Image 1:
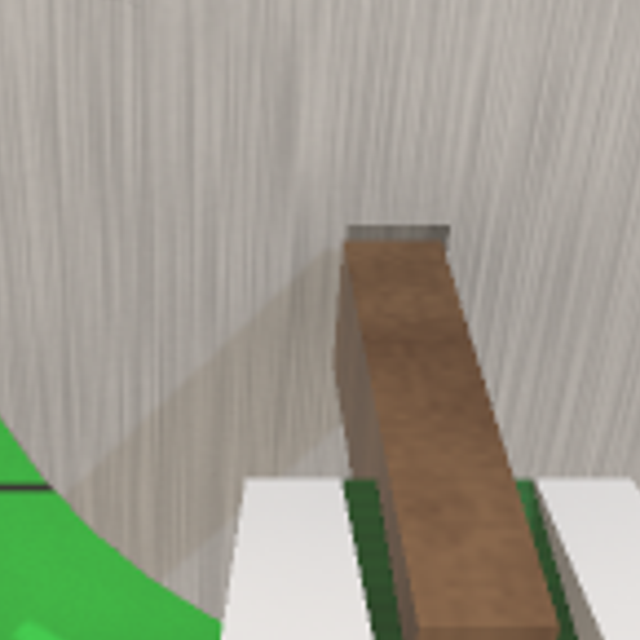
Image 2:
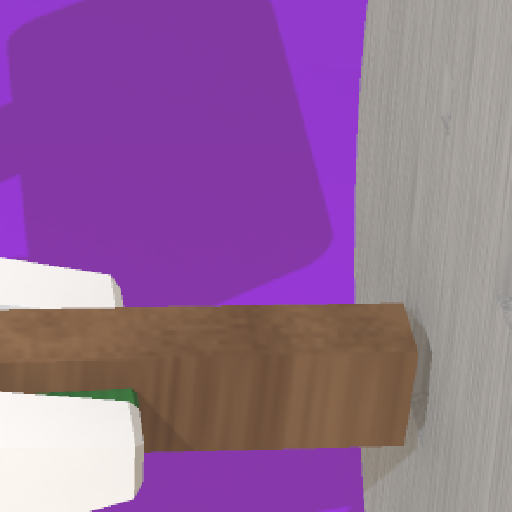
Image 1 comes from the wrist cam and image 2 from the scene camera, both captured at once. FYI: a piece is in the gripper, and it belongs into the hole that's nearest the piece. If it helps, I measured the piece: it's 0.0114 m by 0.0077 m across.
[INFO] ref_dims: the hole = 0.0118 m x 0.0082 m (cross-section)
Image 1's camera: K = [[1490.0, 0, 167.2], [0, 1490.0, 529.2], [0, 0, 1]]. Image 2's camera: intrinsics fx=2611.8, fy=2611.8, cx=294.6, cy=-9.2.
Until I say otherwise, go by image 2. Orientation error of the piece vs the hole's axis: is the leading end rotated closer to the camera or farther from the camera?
Farther

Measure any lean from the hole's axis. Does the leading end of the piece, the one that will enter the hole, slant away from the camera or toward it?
away
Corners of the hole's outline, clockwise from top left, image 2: (416,299), (432,353), (422,448), (407,393)
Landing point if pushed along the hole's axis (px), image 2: (418,373)
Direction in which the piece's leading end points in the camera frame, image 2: [0.98, 0.01, 0.18]
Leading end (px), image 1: (385,303)

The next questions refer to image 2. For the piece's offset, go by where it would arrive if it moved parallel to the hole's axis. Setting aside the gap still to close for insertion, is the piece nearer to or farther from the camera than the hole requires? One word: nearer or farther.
farther

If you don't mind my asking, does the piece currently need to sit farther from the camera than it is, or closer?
closer
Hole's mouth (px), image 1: (391,289)

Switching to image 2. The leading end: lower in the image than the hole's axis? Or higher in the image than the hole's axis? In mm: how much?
Higher, 0.1 mm
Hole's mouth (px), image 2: (419,373)
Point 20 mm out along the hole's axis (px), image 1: (422,440)

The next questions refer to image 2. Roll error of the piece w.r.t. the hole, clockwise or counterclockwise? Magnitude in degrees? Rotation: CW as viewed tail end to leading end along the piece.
0.0°
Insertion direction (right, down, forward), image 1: [0.00, -0.66, 0.75]
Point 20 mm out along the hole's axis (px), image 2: (213,385)
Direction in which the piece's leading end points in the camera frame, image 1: [0.00, -0.62, 0.78]
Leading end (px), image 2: (403,374)
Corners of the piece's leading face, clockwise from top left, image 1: (343,239), (441,239), (425,363), (333,363)
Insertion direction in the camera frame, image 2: [0.99, -0.03, 0.15]
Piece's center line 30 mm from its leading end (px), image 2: (94,380)

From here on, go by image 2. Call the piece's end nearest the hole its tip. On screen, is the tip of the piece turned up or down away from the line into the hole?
down

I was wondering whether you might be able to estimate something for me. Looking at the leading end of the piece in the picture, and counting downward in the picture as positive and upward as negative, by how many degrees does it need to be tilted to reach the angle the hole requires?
-2.0°
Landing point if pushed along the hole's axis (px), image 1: (383,293)
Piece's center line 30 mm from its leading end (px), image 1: (438,536)
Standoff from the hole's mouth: 1.4 mm

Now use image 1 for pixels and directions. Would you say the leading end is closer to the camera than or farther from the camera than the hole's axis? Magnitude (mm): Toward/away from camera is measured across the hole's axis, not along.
Farther, 0.2 mm
